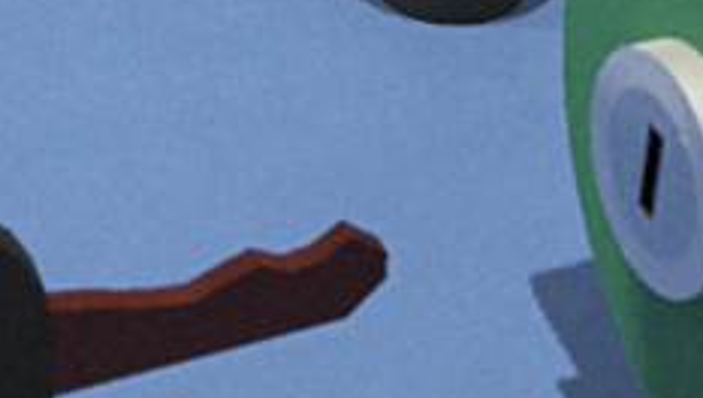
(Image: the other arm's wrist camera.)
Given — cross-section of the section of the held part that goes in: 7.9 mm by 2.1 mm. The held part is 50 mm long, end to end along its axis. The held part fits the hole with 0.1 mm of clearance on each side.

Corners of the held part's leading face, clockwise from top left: x=377, y=236, x=388, y=253, x=387, y=278, x=376, y=261
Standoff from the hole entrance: 22.9 mm
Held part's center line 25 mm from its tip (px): x=38, y=345
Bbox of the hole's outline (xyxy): [638, 122, 664, 222]
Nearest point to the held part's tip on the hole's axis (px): x=382, y=240
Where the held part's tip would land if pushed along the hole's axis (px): x=649, y=188
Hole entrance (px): x=651, y=172
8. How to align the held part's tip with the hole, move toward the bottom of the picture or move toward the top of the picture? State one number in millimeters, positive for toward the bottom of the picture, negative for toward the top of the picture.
-1.2
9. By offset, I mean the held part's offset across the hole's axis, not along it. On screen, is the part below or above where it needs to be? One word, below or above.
below
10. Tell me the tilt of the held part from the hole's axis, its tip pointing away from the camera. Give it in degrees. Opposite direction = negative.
0
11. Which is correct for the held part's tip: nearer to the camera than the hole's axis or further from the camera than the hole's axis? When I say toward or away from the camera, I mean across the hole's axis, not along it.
Further
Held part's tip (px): x=382, y=257
